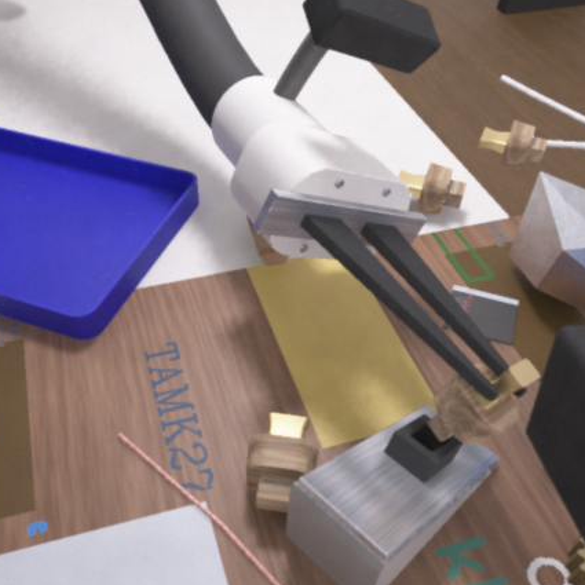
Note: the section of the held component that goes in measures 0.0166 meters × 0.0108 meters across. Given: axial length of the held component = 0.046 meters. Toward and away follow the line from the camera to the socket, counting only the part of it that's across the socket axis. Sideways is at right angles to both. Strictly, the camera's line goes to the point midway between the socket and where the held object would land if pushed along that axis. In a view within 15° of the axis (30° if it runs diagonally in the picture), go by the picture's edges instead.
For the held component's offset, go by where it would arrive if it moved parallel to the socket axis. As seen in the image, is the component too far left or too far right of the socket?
Too far right

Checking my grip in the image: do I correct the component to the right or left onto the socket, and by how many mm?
Left, 2.2 mm

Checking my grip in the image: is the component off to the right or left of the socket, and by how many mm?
Right, 2.2 mm

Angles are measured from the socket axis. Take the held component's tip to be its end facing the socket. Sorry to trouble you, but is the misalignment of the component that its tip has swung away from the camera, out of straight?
Yes

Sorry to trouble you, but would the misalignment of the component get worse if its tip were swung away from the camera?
Yes

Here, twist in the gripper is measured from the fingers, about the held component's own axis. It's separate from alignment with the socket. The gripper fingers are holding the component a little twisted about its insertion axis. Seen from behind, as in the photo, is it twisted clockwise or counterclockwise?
Counterclockwise

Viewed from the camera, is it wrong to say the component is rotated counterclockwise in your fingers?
No

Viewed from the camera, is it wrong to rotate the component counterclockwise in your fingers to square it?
Yes

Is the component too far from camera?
Yes

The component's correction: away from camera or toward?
Toward the camera.

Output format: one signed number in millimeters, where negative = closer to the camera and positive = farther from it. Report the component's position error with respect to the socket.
4.8

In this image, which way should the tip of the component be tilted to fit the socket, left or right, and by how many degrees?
Right, 21 degrees
